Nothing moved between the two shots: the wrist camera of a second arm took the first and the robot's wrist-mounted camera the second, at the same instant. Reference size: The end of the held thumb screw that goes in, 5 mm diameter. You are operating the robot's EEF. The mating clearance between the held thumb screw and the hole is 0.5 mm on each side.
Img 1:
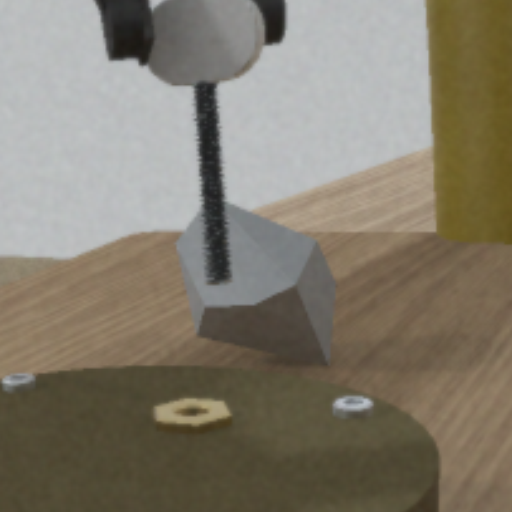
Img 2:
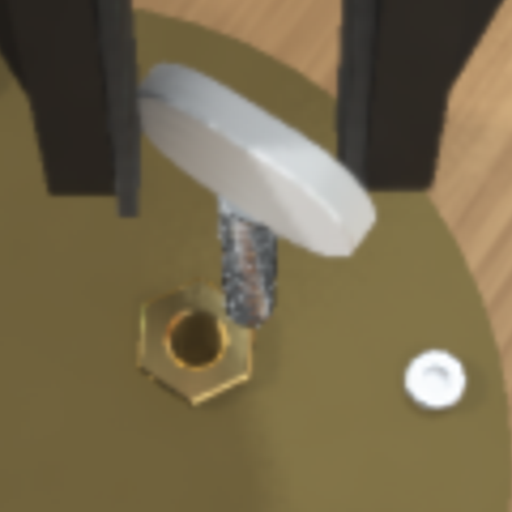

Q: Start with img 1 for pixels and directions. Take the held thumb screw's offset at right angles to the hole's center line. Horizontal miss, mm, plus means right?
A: 6 mm
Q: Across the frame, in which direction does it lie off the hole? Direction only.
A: right
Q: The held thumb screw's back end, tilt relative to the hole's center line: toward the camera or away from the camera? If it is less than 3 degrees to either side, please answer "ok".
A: away
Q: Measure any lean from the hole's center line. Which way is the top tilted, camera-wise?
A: Away from the camera.
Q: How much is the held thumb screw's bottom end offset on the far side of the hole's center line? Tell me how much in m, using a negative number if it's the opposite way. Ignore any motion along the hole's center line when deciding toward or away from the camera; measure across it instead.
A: +0.001
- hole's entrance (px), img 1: (191,409)
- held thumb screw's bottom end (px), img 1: (219,282)
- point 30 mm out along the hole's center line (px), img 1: (182,233)
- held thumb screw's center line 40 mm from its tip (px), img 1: (201,31)
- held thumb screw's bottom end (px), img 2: (249,304)
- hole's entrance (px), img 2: (196,339)
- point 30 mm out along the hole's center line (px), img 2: (189,285)
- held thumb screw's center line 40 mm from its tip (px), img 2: (249,157)
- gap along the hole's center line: 0.021 m
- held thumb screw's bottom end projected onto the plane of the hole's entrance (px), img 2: (246,340)
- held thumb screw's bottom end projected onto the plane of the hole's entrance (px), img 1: (224,406)
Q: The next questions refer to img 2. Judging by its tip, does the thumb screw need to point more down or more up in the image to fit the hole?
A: up
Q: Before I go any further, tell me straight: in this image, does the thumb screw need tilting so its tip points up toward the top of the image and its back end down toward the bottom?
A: Yes
